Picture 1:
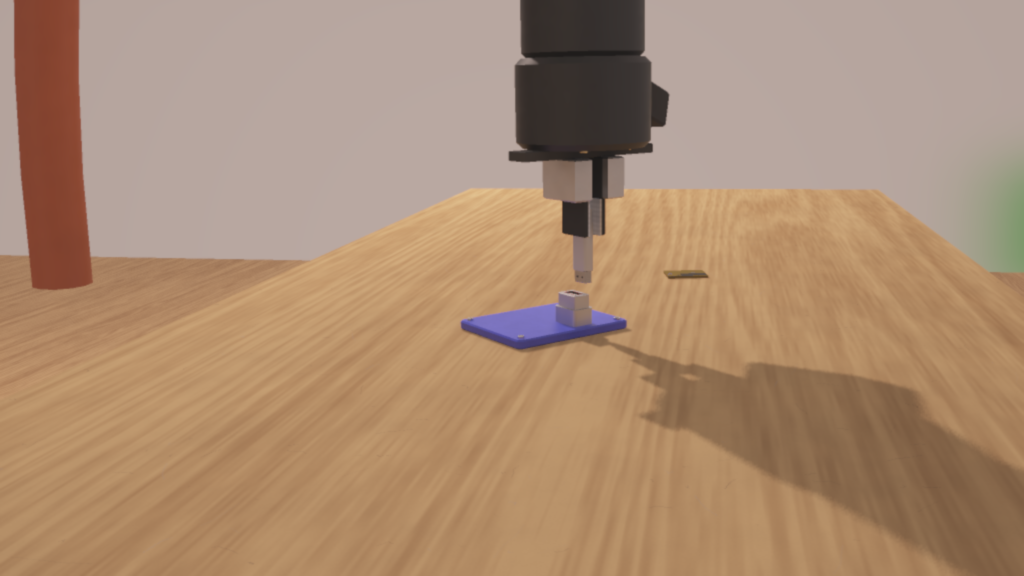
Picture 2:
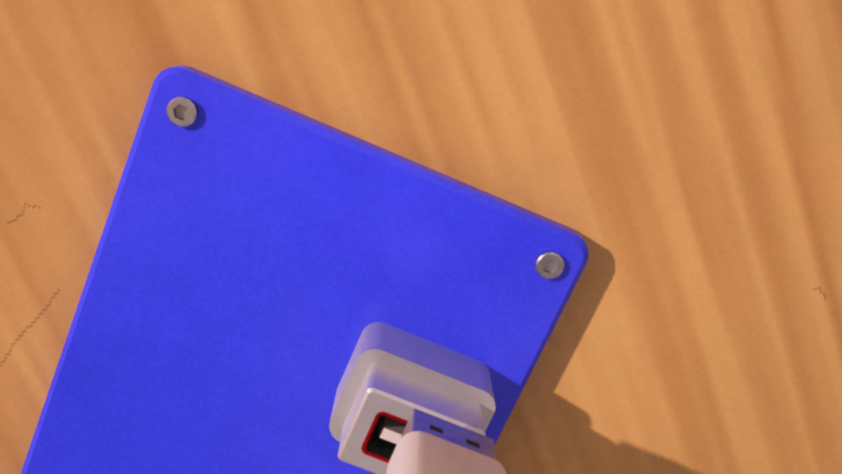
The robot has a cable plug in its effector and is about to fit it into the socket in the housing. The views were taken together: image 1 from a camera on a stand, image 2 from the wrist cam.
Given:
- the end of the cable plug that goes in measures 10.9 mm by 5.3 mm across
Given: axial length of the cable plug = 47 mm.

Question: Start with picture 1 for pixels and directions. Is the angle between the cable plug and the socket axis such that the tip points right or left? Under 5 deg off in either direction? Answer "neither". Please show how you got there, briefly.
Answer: Tip at (583, 282)
20 mm back along its center line: (582, 250)
If it were straight, that would be at (583, 250)
The difference has a component of 0.1 px left
At about 1.59 px/mm, that's 0.1 / 1.59 = 0.1 mm
Its rear end leans asin(0.1 / 20) = 0° that way
Answer: neither
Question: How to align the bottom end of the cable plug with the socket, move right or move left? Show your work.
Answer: Tip at (583, 282), socket at (573, 293)
Gap along the axis ≈ 6.7 mm
Pushed straight in, it lands at (583, 292)
Its miss has a component of 9.7 px right
Scale that way ≈ 1.58 px/mm
Offset = 9.7 / 1.58 = 6.1 mm
Answer: left
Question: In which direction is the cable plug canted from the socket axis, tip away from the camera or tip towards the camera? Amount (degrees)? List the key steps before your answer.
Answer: If it were straight, the cable plug would be seen about 78° from end-on
It's seen about 80° from end-on
Its rear end leans 80 - 78 = 2° away from the camera, so its tip points towards the camera
Answer: towards, 2 deg
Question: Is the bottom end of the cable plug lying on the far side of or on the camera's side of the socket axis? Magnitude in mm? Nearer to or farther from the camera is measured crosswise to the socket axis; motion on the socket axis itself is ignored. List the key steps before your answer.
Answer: Picture 1: tip at (583, 282), socket at (573, 293)
Picture 2: tip at (445, 440), socket at (411, 447)
Let g be the gap along the axis, d the offset away from picture 1's camera, and s the offset to the right in picture 1
s ≈ 6.2 mm
In picture 1 it looks 6.9 mm out along the axis: 0.98 g + 0.21 d = 6.9
In picture 2 it looks -0.9 mm out along the axis: 0.5 g - 0.75 d - 0.44 s = -0.9
Solving: g = 6.6 mm, d = 2.0 mm
Answer: far side, 2.0 mm
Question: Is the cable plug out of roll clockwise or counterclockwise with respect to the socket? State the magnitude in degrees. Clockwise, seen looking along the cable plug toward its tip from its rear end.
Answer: counterclockwise, 1 deg
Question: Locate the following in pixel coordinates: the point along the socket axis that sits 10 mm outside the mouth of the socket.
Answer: (573, 277)
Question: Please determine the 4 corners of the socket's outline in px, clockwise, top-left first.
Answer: (564, 292), (571, 290), (582, 293), (575, 295)
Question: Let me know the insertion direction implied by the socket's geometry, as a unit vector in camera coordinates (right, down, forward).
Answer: [0.02, 0.98, 0.21]
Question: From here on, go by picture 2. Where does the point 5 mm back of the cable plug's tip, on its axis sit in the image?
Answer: (446, 460)
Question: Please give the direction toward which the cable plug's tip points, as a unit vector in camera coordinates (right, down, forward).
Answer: [0.02, -0.24, 0.97]
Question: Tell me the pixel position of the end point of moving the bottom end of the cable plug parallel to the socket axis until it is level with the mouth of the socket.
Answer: (444, 415)
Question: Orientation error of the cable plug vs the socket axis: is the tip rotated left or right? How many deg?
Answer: right, 1 deg
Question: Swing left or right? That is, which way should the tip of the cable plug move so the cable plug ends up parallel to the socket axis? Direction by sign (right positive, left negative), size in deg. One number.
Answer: -1
